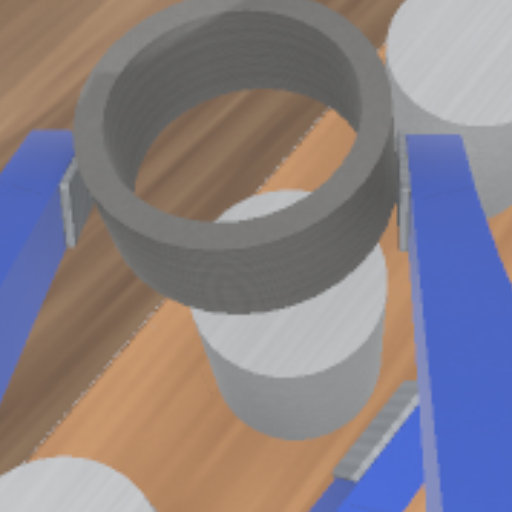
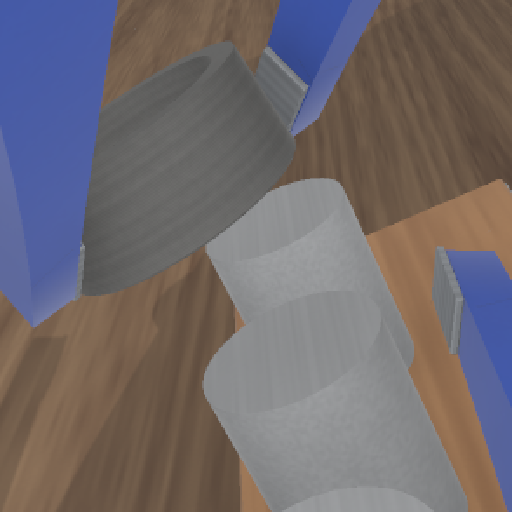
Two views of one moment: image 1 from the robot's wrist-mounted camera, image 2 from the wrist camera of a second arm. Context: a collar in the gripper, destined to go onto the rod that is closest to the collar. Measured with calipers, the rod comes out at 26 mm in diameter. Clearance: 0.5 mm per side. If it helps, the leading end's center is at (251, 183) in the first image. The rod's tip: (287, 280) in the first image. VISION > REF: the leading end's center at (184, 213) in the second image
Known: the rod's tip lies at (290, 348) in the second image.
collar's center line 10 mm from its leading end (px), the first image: (238, 133)
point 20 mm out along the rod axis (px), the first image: (279, 218)
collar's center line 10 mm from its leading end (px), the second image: (139, 148)
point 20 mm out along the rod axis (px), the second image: (225, 224)
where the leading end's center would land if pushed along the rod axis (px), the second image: (262, 358)
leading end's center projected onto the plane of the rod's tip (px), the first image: (264, 260)
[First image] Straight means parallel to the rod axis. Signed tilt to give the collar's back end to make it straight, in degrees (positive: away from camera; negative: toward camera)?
-7°
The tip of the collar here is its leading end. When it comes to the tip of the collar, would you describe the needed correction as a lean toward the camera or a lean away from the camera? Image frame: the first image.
Away
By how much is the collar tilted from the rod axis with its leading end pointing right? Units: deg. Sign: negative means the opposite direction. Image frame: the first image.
+3
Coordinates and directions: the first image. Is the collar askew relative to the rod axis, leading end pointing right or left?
right
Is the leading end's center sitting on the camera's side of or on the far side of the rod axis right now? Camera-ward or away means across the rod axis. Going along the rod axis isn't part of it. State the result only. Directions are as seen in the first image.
far side
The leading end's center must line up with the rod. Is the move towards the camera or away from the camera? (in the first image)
towards
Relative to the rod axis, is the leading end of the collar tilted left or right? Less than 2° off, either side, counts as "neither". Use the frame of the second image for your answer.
right
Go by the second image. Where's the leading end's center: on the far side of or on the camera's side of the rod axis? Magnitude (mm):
1 mm to the far side
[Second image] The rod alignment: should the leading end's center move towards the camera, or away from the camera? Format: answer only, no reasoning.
towards
